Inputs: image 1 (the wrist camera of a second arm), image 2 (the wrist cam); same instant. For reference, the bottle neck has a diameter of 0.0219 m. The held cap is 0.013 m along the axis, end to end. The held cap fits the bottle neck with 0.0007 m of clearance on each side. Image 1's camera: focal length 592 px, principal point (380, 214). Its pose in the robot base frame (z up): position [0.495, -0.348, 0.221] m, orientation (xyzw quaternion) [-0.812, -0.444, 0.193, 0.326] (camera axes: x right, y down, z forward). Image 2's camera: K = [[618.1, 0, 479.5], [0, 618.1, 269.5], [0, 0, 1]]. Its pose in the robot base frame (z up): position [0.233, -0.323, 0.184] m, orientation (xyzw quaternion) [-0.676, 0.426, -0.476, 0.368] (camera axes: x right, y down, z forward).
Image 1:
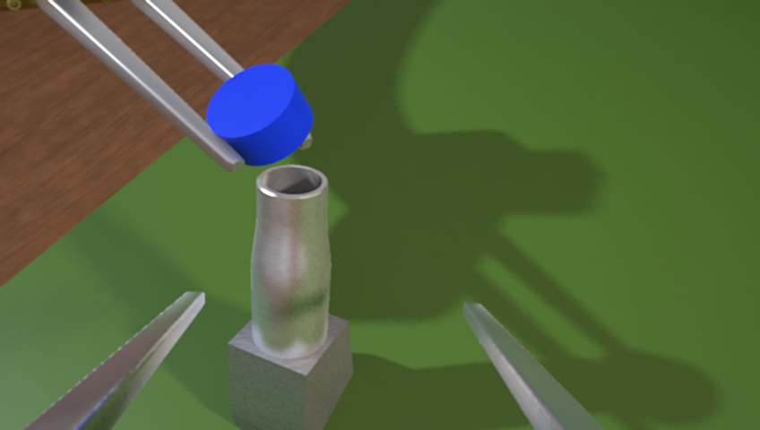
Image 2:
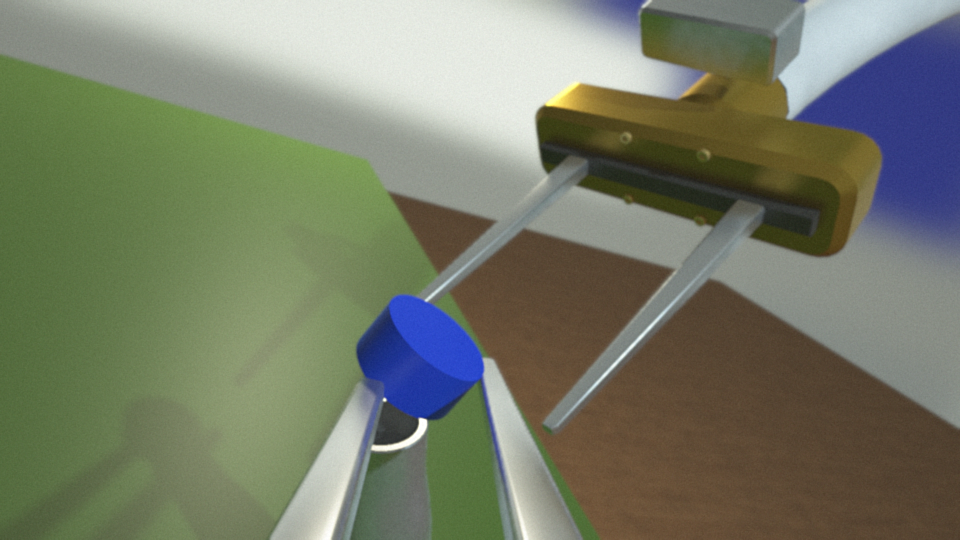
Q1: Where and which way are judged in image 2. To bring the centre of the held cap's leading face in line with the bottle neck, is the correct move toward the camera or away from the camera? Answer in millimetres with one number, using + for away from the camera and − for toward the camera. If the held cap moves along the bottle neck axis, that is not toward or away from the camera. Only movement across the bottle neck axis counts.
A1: +4.4

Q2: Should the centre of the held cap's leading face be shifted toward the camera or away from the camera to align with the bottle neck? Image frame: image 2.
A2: Away

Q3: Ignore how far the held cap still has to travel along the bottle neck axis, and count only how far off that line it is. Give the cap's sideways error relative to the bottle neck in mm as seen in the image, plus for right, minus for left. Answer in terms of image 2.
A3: +4.6 mm

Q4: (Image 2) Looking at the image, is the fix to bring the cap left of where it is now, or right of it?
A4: The fix is to bring it left.

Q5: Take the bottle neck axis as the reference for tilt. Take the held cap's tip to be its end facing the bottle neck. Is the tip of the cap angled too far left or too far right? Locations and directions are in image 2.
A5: Too far left

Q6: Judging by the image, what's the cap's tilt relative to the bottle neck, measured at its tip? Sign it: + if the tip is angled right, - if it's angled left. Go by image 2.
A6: -34.1°
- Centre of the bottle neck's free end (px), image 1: (292, 180)
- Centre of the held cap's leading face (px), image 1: (271, 130)
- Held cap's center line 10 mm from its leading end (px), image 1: (255, 107)
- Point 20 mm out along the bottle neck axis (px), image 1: (293, 118)
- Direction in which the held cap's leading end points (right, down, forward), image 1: [0.31, 0.53, 0.79]
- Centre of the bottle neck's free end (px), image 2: (383, 422)
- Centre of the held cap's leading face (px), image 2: (403, 375)
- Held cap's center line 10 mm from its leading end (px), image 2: (430, 345)
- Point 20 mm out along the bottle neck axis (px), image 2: (384, 351)
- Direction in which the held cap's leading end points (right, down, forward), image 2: [-0.62, 0.73, 0.29]
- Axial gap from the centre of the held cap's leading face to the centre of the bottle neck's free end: 16.3 mm
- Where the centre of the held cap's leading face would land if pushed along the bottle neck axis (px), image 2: (402, 433)
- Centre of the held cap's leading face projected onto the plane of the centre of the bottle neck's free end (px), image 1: (271, 179)

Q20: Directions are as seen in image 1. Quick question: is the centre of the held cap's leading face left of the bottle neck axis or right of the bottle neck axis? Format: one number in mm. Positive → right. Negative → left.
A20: -6.4

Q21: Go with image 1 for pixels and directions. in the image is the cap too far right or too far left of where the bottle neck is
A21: too far left
